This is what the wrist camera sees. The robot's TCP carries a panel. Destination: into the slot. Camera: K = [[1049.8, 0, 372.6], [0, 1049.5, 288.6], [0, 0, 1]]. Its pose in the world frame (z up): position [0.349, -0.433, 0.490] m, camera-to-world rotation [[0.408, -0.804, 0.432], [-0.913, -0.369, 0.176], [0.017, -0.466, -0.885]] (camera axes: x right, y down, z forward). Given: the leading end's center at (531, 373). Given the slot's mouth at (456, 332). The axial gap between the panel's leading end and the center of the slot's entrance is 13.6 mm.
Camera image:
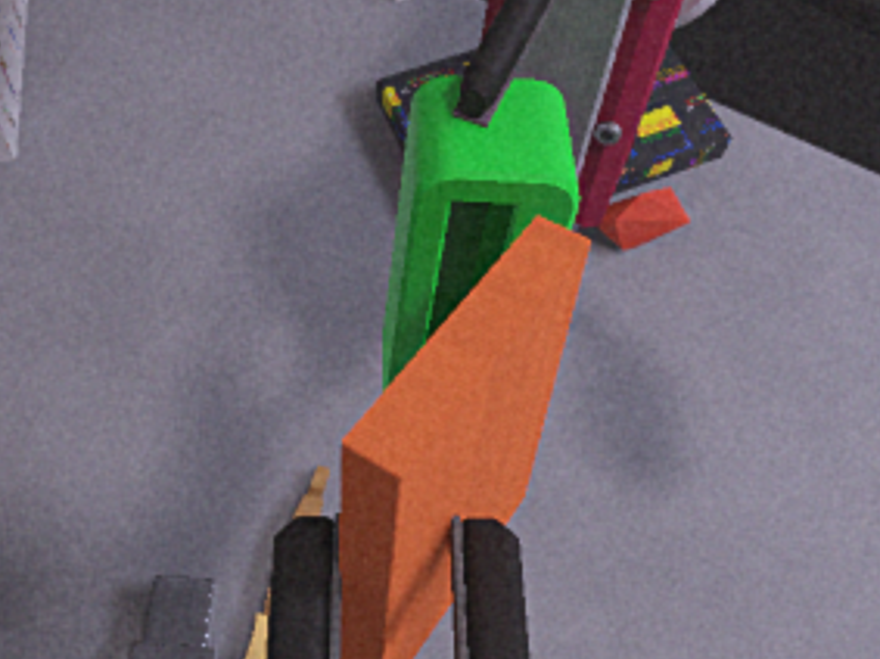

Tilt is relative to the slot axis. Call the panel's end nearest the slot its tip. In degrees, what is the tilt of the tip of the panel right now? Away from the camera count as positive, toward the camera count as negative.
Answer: +11°
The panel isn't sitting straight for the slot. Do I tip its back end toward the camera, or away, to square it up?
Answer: Away
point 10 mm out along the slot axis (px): (459, 392)
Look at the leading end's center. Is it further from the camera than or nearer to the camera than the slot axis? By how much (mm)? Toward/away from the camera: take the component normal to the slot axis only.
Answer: 8.6 mm nearer
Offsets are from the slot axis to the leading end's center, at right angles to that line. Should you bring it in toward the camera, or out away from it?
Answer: Out away from it
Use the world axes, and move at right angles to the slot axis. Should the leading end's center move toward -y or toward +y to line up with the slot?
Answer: +y
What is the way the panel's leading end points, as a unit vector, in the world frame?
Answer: [0.95, -0.20, -0.23]
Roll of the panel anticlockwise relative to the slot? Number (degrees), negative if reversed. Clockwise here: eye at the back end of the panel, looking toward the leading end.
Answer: 3
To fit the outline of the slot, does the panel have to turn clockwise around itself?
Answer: yes
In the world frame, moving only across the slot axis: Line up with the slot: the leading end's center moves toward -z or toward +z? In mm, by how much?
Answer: 9.7 mm -z
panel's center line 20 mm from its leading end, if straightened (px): (546, 520)
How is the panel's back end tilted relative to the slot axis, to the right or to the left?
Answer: left
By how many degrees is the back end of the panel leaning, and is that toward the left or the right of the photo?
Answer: 33°, toward the left.
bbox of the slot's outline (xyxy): [411, 203, 515, 430]
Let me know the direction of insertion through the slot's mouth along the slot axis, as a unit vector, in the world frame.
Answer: [0.90, 0.39, -0.19]
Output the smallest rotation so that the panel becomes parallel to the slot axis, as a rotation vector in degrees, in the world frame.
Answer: [8, -1, 34]
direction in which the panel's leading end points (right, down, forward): [0.57, -0.59, 0.58]
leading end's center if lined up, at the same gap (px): (460, 415)
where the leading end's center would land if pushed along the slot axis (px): (522, 289)
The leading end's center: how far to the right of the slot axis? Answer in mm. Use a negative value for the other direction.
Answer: 9.4
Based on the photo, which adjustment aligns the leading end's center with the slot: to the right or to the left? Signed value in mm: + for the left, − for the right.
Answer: 9.4
